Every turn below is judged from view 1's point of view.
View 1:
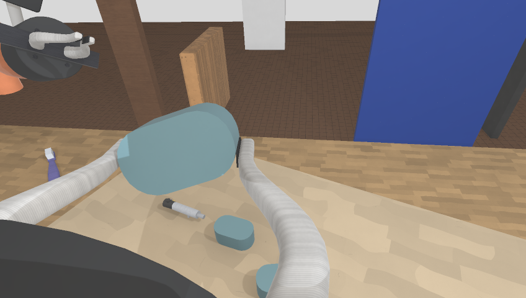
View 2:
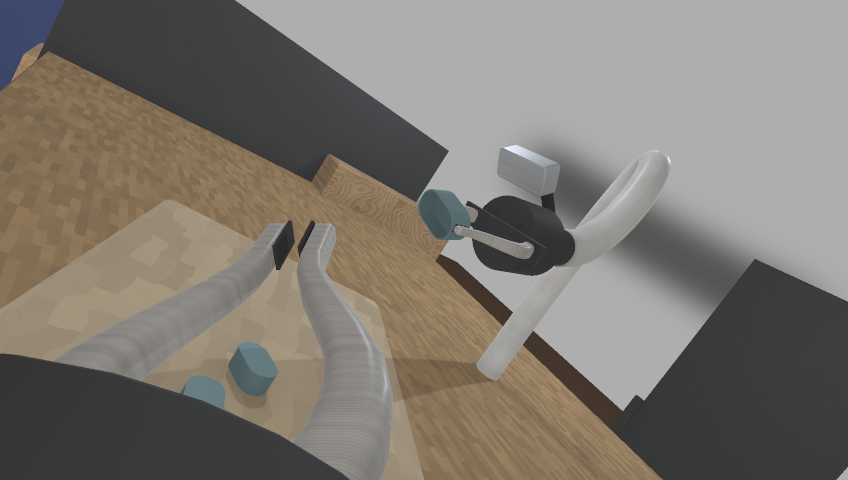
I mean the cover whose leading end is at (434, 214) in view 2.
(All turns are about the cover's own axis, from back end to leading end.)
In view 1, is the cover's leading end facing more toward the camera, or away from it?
away

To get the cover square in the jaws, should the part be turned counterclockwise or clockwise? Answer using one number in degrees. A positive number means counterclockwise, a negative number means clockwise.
-18
